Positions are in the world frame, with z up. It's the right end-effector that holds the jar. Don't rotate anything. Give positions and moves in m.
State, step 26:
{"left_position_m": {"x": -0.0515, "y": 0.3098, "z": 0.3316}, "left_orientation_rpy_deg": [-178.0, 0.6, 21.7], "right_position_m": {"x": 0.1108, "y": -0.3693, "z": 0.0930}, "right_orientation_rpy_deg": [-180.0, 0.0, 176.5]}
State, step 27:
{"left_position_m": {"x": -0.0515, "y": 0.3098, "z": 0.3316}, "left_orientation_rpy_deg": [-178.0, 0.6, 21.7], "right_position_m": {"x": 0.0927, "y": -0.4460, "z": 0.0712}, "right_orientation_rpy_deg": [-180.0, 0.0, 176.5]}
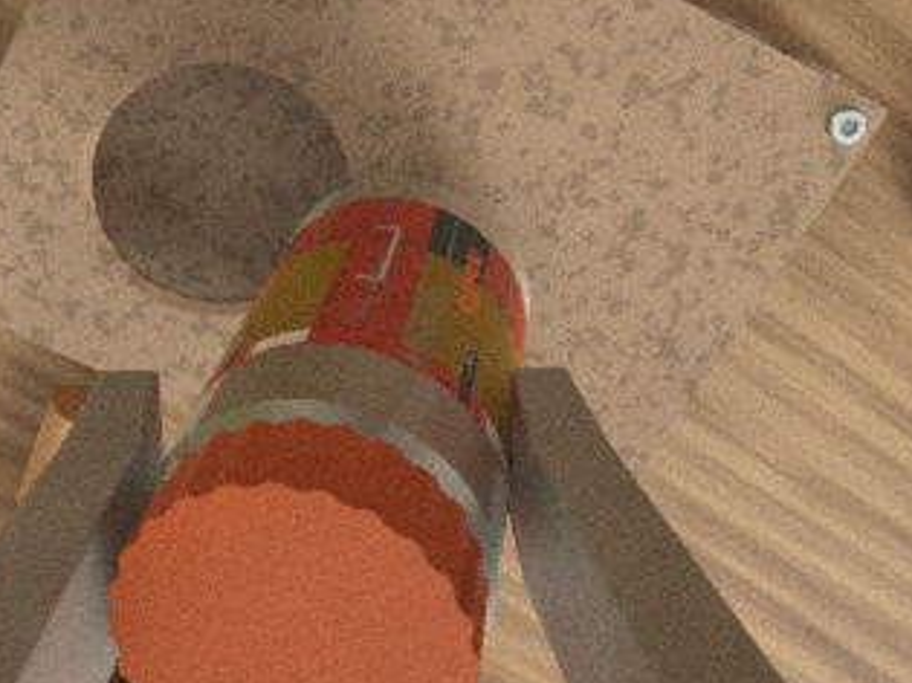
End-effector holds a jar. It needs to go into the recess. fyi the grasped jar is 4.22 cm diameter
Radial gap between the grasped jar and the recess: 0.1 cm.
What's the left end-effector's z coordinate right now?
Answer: 0.3316

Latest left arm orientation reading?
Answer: [-178.0, 0.6, 21.7]
